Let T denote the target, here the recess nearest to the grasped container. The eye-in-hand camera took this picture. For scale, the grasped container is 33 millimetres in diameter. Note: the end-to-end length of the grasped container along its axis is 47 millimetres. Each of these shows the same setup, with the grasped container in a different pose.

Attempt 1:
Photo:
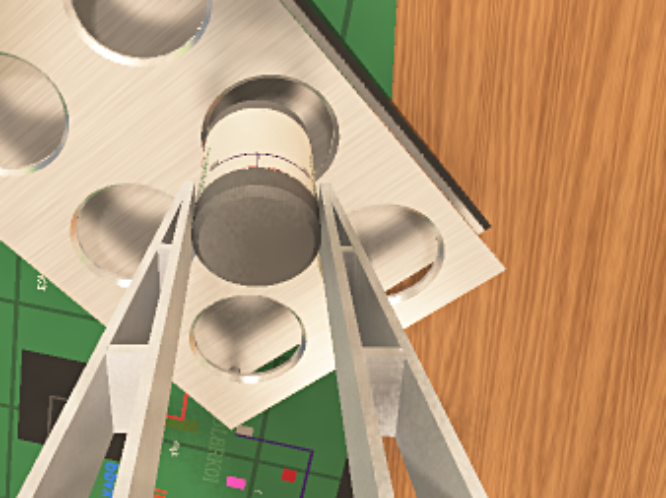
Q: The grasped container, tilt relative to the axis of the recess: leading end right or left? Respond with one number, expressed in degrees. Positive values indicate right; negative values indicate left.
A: 0
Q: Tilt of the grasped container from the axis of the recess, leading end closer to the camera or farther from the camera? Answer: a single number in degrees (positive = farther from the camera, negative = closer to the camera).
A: -4
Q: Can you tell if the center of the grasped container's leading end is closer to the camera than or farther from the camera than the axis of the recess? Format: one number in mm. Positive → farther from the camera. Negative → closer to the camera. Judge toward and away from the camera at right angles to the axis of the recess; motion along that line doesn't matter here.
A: 1
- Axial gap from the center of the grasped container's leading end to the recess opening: 1 mm

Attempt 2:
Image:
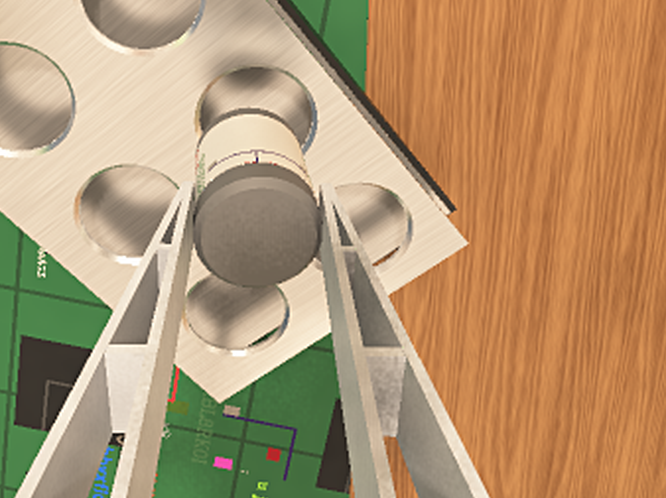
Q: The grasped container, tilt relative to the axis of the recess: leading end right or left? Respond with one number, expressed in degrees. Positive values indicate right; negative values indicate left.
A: -3
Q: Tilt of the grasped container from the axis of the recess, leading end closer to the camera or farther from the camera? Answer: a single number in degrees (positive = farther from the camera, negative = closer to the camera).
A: 0
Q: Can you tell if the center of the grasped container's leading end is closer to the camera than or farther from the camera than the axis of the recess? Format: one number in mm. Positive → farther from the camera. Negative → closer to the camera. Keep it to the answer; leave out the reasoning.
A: 0
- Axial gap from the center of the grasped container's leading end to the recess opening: 24 mm

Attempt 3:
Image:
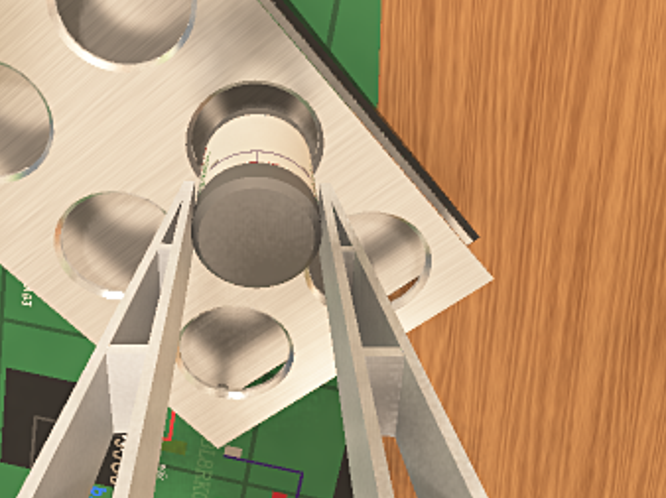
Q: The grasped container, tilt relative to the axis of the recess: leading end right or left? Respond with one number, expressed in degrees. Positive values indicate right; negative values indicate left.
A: 0
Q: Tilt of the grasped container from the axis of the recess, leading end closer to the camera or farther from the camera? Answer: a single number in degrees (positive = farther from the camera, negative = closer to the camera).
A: 0
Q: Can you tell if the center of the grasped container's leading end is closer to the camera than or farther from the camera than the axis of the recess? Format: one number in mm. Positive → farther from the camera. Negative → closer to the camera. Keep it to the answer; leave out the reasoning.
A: 3
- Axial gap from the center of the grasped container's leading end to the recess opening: 0 mm

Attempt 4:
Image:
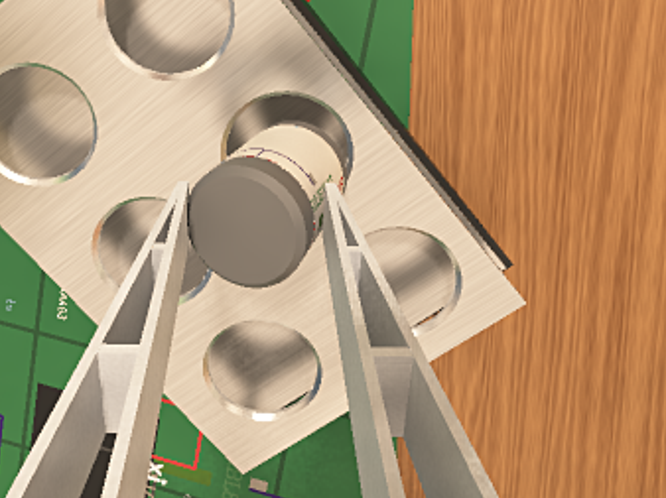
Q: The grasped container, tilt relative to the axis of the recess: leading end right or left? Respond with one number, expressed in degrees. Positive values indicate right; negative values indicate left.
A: 17
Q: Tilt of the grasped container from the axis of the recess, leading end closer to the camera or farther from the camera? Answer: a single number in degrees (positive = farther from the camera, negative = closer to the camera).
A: 2
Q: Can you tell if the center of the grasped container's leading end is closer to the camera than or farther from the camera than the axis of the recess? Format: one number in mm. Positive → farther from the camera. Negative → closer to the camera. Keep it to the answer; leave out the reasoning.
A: 1
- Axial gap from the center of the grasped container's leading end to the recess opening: 8 mm

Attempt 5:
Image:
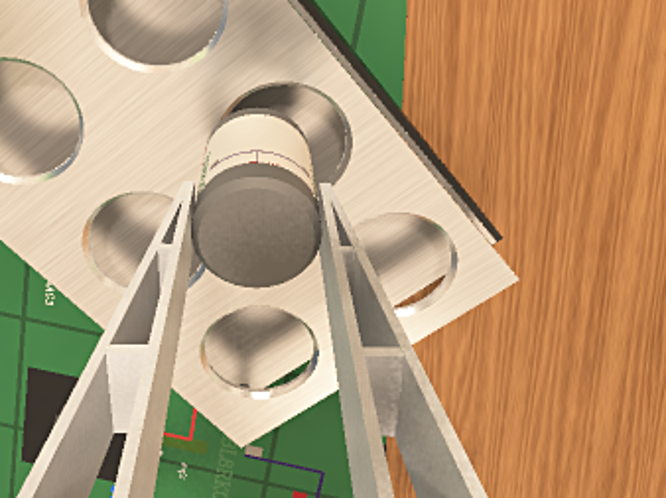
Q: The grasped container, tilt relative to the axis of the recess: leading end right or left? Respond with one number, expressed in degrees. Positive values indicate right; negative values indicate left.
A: 0
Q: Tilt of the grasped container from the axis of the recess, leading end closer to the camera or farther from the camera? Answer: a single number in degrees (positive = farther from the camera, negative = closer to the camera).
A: 0
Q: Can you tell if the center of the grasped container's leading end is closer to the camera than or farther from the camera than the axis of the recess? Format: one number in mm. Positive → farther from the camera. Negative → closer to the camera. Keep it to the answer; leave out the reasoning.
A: 2
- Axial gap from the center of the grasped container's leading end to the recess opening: 1 mm

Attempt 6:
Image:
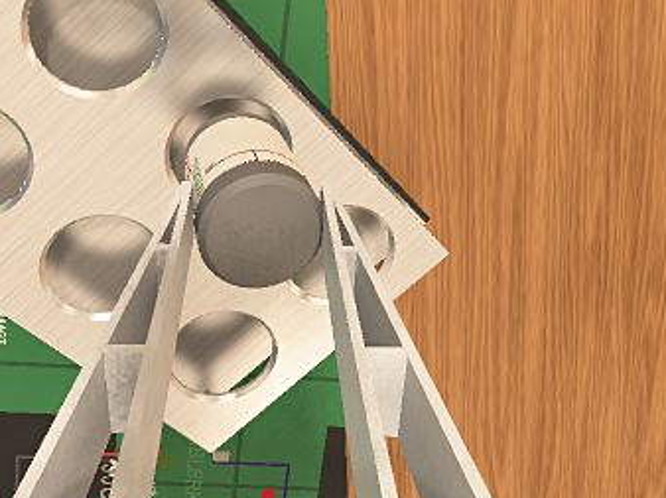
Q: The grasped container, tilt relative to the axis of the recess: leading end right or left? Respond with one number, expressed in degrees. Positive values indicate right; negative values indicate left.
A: -2
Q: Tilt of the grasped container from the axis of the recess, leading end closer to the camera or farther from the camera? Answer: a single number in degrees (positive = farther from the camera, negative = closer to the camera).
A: 0
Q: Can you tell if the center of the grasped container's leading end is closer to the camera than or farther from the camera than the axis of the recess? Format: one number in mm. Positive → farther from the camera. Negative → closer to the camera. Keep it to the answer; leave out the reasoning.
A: -5
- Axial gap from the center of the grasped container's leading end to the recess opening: 12 mm

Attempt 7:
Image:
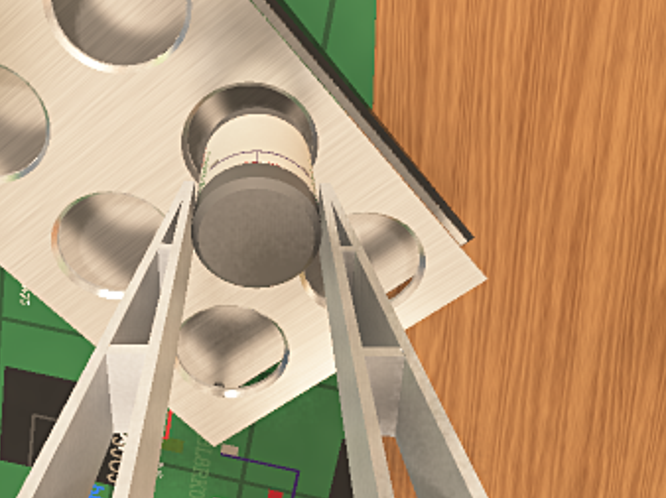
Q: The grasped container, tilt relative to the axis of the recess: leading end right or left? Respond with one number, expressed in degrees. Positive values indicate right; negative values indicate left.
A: 0
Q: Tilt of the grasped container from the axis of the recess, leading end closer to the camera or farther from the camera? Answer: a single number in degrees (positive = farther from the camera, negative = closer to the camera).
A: 0
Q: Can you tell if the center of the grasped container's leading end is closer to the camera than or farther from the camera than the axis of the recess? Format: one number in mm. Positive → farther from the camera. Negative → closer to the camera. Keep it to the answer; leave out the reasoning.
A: 1
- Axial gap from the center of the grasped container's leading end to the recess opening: 2 mm
